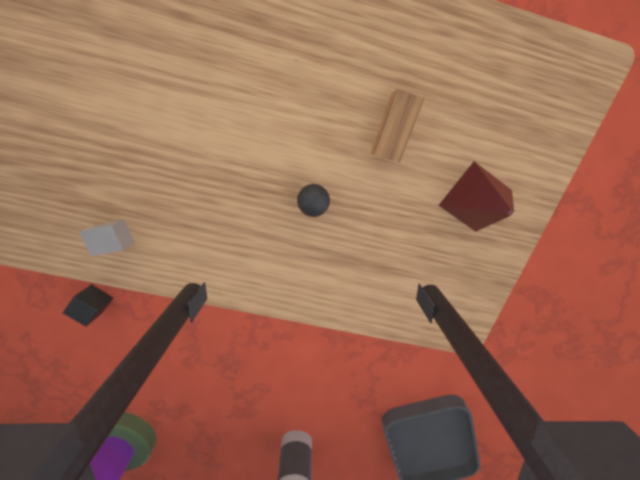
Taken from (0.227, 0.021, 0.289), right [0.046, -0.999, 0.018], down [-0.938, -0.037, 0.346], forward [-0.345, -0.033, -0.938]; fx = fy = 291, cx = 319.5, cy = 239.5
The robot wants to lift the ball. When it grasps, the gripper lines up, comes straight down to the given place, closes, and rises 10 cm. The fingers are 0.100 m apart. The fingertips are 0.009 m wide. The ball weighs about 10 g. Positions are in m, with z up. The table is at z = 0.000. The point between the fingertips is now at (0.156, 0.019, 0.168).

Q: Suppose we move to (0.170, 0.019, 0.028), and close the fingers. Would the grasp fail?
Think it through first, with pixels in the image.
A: Open fingertips: (259, 198) and (369, 199)
Their height above the table: 0.028 m
Way in: clear.
The fingers overlap it by 0.004 m from their tips.
They meet a corner or a slope.
That's too steep for friction to hold.
Answer: Yes.

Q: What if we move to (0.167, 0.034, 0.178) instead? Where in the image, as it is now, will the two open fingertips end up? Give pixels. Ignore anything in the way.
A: (158, 280) and (393, 281)

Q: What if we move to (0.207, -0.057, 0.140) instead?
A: (367, 179) and (560, 182)
